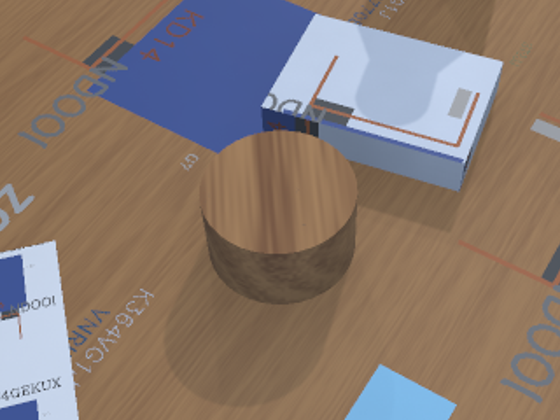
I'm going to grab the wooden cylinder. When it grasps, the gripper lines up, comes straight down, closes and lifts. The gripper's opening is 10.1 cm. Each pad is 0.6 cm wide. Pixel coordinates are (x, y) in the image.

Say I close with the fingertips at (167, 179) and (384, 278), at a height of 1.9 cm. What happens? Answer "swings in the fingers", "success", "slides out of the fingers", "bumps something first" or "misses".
success
